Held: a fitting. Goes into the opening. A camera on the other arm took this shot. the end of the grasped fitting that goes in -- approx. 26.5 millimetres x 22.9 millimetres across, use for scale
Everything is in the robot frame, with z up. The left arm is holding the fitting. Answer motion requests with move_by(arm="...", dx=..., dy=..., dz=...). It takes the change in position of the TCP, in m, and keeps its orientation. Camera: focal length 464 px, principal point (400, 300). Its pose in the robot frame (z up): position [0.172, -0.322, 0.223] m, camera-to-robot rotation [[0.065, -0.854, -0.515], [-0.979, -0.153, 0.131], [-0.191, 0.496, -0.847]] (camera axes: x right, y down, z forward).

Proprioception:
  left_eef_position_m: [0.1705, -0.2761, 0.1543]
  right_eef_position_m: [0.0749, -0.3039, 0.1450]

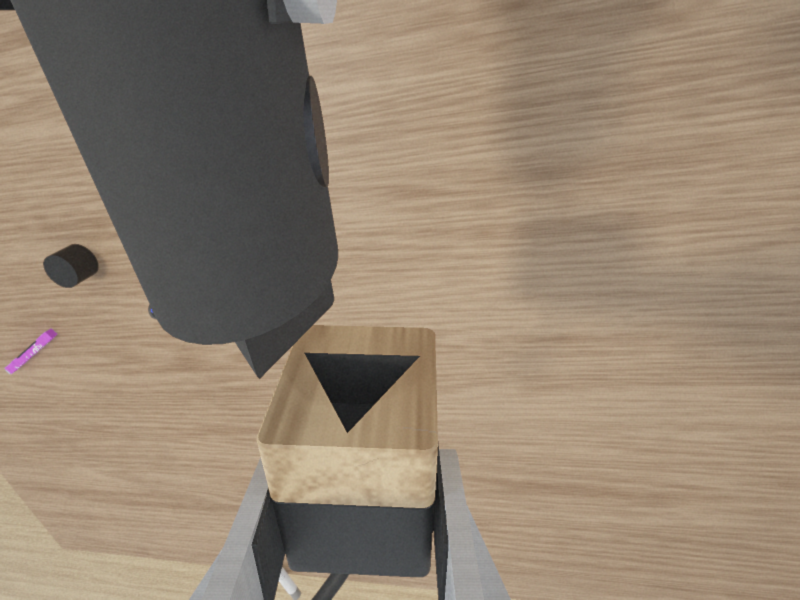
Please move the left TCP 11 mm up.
move_by(arm="left", dx=0.0000, dy=0.0000, dz=0.0110)
